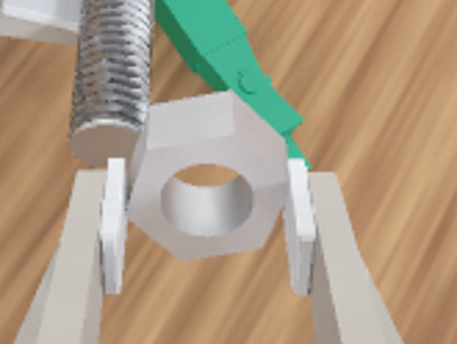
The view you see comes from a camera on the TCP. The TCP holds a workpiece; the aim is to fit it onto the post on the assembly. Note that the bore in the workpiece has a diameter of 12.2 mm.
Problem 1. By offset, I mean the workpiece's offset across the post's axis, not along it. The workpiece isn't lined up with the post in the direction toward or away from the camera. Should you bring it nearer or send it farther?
Farther
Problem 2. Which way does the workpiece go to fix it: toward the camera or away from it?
Away from the camera, 4.3 mm.
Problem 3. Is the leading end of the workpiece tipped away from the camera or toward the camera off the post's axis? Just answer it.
away
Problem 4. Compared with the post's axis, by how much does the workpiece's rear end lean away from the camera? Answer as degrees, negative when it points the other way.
-18
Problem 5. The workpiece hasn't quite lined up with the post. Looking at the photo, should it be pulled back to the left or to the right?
It should be pulled back to the left.
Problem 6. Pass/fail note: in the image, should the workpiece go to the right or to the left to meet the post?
To the left
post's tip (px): [108, 147]
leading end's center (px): [205, 153]
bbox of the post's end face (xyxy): [68, 123, 148, 169]
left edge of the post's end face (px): [68, 146]
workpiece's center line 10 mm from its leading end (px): [206, 200]
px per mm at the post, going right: 7.0
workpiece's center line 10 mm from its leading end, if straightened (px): [206, 216]
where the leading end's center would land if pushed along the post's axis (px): [205, 132]
